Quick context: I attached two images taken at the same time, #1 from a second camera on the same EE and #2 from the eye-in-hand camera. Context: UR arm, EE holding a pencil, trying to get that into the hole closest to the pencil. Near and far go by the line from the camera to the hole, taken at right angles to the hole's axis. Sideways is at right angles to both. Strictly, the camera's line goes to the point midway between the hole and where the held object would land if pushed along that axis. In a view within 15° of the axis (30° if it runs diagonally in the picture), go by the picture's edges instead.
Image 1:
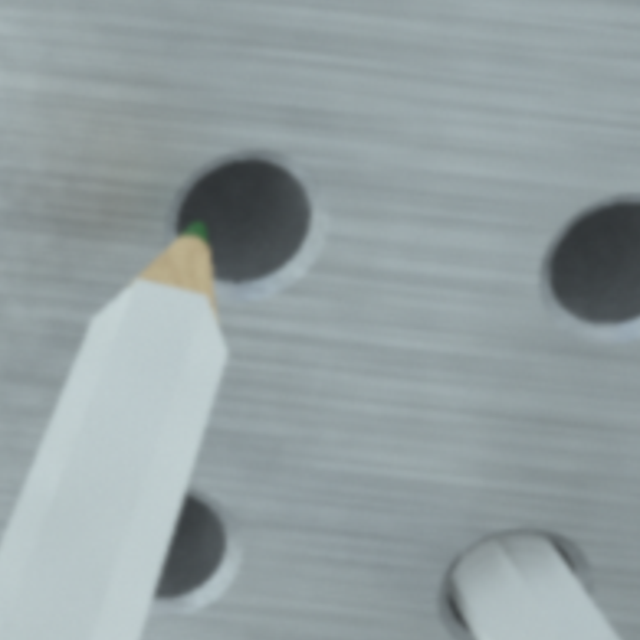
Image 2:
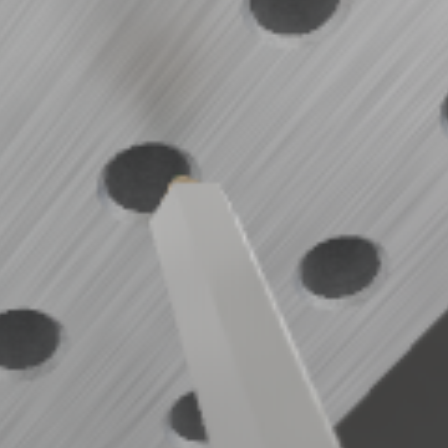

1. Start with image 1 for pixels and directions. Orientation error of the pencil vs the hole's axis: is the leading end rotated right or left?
Right
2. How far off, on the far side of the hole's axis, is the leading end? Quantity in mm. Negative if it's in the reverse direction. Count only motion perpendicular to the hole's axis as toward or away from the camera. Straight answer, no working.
-3
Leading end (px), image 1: (198, 227)
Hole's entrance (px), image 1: (246, 226)
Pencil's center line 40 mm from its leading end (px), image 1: (89, 530)
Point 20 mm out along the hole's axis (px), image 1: (304, 322)
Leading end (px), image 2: (178, 178)
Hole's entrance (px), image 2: (149, 184)
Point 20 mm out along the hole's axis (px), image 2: (168, 298)
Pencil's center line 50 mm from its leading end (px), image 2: (239, 345)
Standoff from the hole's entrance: 3 mm
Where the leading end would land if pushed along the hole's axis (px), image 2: (175, 160)
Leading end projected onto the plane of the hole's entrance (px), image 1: (190, 212)
